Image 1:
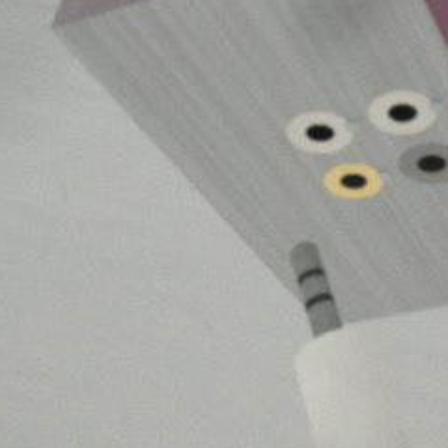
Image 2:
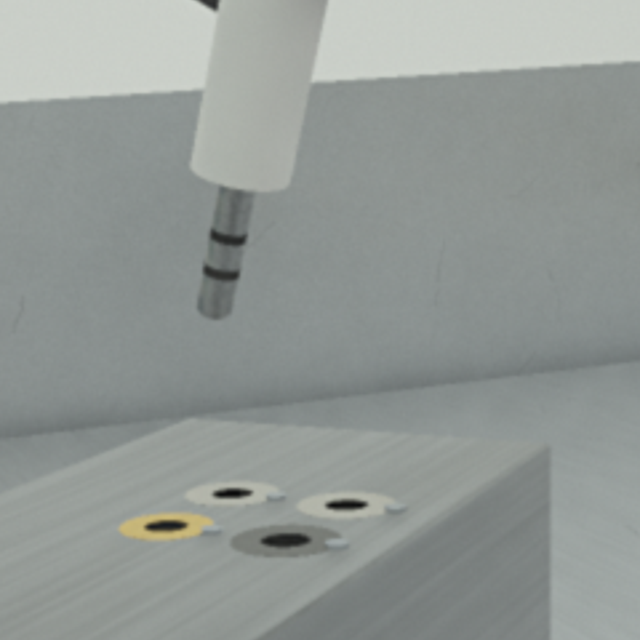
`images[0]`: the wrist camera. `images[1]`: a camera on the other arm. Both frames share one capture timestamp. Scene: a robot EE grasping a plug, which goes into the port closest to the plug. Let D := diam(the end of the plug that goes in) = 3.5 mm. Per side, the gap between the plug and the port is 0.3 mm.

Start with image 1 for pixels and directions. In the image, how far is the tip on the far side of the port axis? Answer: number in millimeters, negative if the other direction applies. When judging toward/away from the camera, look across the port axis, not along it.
+0.5

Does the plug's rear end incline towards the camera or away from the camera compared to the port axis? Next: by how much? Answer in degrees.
3° towards

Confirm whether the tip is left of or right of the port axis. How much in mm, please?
1.0 mm left

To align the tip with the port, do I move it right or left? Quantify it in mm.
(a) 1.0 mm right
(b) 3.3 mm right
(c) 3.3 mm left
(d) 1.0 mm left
a

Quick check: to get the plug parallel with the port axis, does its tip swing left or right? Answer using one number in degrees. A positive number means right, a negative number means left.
+19

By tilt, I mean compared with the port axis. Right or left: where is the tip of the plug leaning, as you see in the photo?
left
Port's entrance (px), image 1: x=320, y=132
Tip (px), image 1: x=302, y=247
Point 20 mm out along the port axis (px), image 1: x=309, y=263
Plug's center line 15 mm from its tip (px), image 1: x=336, y=358
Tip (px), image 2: x=213, y=314
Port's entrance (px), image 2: x=232, y=493
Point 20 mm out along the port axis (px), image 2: x=222, y=290
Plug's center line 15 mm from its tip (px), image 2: x=242, y=163
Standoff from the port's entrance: 17.7 mm
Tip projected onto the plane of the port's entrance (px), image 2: x=222, y=492
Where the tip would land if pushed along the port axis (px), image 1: x=312, y=134

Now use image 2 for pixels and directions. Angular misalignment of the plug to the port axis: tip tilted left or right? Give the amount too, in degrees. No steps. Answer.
13° left

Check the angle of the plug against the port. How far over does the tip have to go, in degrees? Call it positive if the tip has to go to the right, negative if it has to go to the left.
+13°

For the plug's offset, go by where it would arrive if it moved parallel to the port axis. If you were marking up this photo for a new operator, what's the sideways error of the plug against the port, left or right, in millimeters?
Left, 1.0 mm

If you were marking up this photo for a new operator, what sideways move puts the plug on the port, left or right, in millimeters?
Right, 1.0 mm
